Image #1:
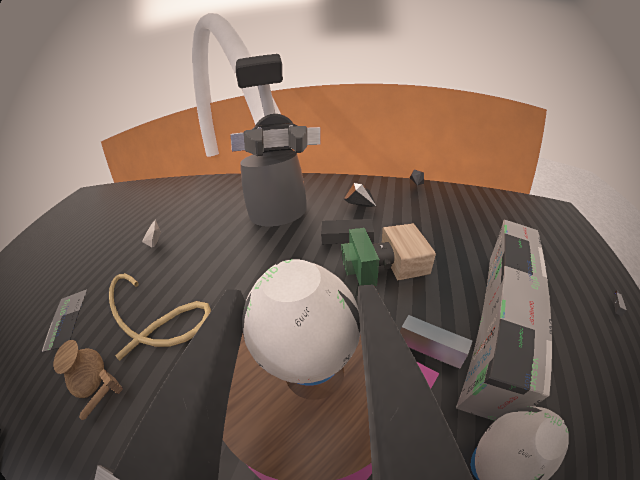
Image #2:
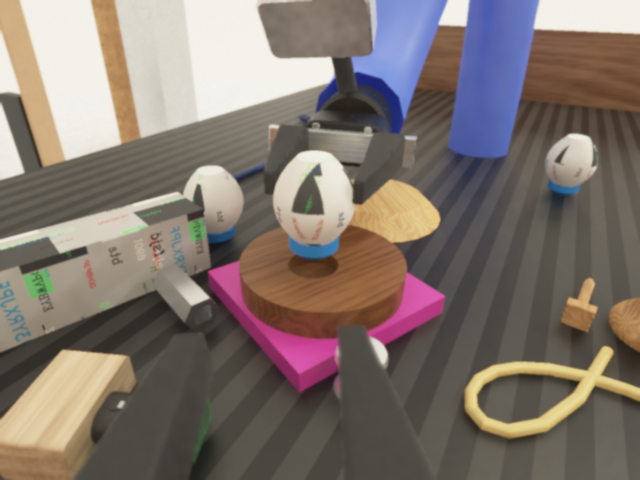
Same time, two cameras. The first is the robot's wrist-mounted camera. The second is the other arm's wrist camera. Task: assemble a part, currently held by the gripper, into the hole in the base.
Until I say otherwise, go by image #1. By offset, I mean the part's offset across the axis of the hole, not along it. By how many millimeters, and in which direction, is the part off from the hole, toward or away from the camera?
1.5 mm away from the camera

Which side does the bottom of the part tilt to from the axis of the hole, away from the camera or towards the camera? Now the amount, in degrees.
0°
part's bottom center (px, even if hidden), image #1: (311, 362)
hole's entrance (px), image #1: (314, 372)
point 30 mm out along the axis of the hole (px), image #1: (306, 342)
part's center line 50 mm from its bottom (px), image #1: (293, 291)
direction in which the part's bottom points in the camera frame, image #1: [0.07, 0.81, 0.58]
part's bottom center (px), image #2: (313, 252)
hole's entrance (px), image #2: (313, 264)
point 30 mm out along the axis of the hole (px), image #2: (313, 217)
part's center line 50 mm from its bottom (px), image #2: (314, 167)
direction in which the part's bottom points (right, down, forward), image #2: [-0.02, 0.87, 0.49]
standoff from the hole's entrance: 8.8 mm
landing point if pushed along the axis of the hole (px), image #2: (313, 265)
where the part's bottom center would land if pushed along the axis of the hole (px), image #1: (313, 370)
